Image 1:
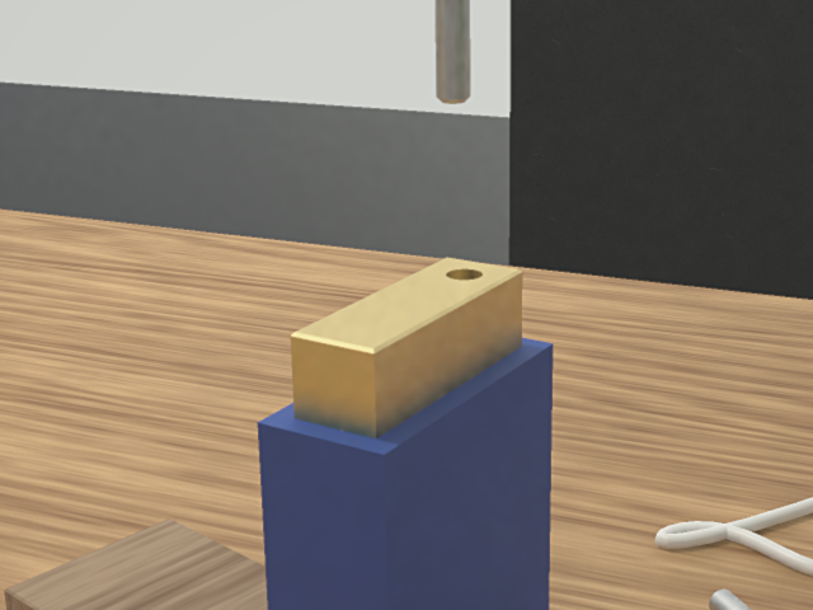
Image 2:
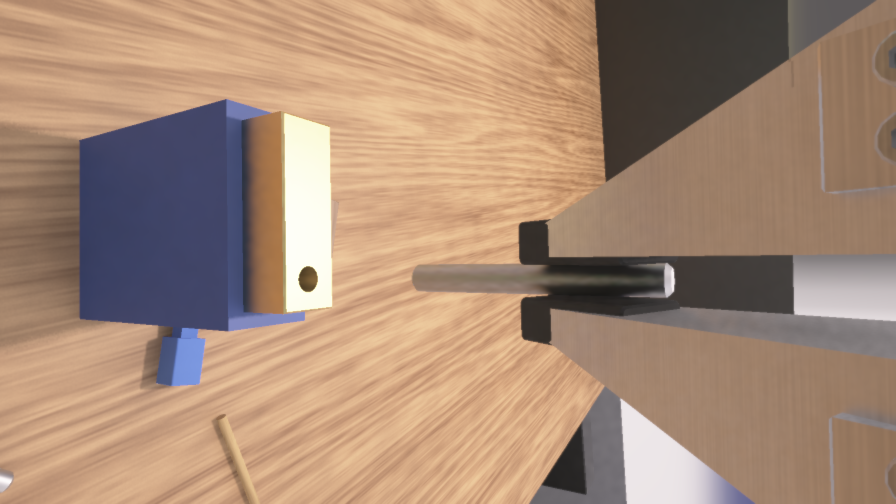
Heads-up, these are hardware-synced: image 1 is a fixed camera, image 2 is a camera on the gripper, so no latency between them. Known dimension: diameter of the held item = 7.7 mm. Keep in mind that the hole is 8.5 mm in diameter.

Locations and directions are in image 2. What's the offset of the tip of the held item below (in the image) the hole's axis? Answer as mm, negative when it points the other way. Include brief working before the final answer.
Tip at [416, 277], hole at [308, 279]
Gap along the axis ≈ 39.9 mm
Pushed straight in, it lands at [314, 278]
Its miss has a component of 1.2 px toward the top of the picture
Scale that way ≈ 3.12 px/mm
Offset = 1.2 / 3.12 = 0.4 mm
=> -0.4

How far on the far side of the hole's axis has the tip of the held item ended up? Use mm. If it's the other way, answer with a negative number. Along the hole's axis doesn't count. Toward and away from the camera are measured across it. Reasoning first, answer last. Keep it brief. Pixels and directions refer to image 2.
Image 2: tip at [416, 277], hole at [308, 279]
Image 1: tip at [453, 101], hole at [464, 274]
Let g be the gap along the axis, d the offset away from image 2's camera, and s the offset downward in image 2
s ≈ -0.4 mm
In image 2 it looks 29.5 mm out along the axis: 0.7 g + 0.72 d = 29.5
In image 1 it looks -2.3 mm across the axis (right is positive): -0.84 d + 0.54 s = -2.3
Solving: g = 39.6 mm, d = 2.5 mm
=> 2.5

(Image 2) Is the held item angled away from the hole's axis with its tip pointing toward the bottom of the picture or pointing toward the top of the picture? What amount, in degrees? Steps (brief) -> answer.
Tip at [416, 277]
50 mm back along its center line: [595, 279]
If it were straight, that would be at [594, 277]
The difference has a component of 1.6 px toward the bottom of the picture
At about 4.3 px/mm, that's 1.6 / 4.3 = 0.4 mm
Its rear end leans asin(0.4 / 50) = 0° that way
=> 0 deg

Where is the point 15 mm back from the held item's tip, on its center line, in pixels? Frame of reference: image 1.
[452, 33]

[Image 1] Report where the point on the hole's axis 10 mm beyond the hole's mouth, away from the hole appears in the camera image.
[464, 232]

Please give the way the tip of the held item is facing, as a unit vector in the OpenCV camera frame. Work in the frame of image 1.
[0.02, 0.95, 0.31]

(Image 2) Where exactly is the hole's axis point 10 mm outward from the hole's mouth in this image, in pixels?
[331, 279]

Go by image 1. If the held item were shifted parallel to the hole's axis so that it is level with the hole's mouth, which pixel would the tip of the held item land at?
[454, 273]

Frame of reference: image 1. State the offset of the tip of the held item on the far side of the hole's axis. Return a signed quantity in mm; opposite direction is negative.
1.0

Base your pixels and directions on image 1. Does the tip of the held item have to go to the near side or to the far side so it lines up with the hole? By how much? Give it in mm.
near side, 1.0 mm
